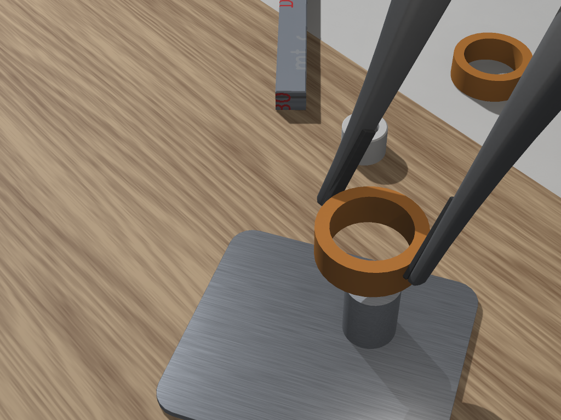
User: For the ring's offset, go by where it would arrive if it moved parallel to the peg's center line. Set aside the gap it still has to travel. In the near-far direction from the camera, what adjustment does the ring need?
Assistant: Move it farther from the camera.

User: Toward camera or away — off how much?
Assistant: 2.4 mm toward the camera.

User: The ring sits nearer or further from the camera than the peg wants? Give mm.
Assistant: Nearer, 2.4 mm.

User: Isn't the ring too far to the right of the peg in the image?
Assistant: No
